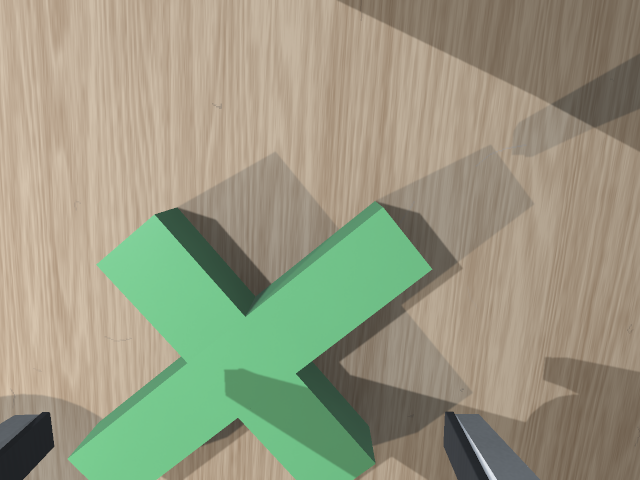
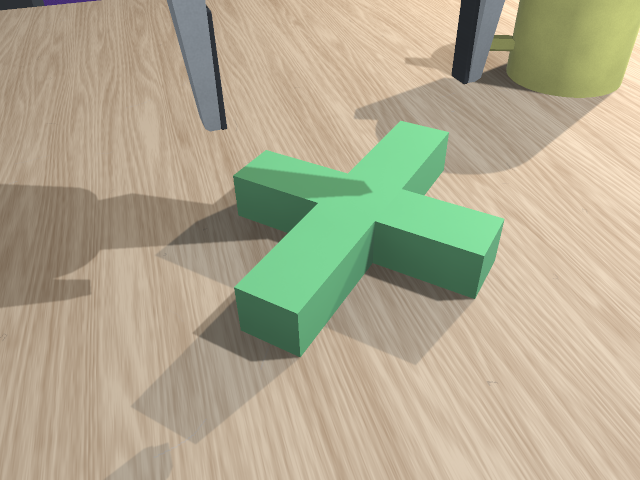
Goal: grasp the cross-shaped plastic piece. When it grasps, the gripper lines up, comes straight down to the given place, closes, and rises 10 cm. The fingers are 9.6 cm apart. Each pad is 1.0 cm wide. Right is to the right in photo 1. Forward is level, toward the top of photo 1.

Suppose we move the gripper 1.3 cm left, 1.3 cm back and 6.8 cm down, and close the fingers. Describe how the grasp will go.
It's held firmly, and lifts cleanly.
